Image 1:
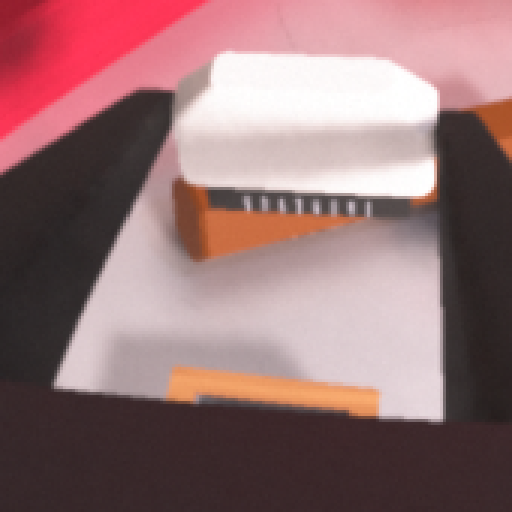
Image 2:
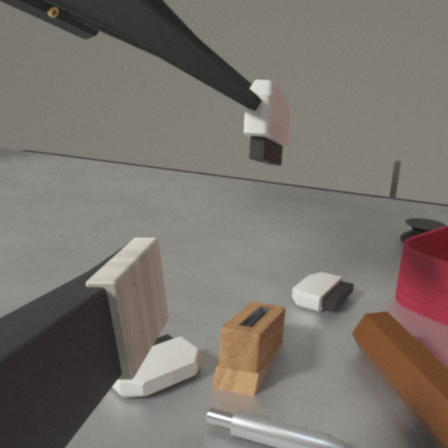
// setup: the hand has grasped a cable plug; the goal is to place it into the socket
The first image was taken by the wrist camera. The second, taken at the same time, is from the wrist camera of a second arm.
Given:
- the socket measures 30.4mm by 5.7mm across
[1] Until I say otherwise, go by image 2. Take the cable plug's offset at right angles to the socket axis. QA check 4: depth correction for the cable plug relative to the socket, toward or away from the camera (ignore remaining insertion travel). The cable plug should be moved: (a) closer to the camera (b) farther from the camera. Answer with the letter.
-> b
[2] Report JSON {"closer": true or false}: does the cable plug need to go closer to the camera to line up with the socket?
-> {"closer": false}
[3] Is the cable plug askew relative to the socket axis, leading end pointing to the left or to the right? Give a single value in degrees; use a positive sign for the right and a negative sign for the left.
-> 1
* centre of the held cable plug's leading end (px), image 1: (310, 200)
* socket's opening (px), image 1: (270, 414)
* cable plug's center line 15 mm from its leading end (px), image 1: (306, 136)
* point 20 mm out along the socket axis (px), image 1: (267, 361)
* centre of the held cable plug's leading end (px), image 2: (266, 162)
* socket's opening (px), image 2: (256, 316)
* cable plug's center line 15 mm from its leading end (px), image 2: (268, 122)
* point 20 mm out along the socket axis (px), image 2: (260, 272)
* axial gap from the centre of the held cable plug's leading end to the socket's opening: 66 mm
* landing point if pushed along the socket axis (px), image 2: (253, 321)
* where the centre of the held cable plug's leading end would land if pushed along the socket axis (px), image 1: (309, 414)
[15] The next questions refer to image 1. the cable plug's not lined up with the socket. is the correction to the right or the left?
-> to the left
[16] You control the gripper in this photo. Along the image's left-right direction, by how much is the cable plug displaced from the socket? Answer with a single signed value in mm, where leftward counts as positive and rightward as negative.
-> -8 mm
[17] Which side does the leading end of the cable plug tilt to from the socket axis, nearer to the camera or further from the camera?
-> further
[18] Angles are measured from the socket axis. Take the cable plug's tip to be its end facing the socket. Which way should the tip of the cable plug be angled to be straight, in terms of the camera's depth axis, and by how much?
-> Toward the camera, 2°
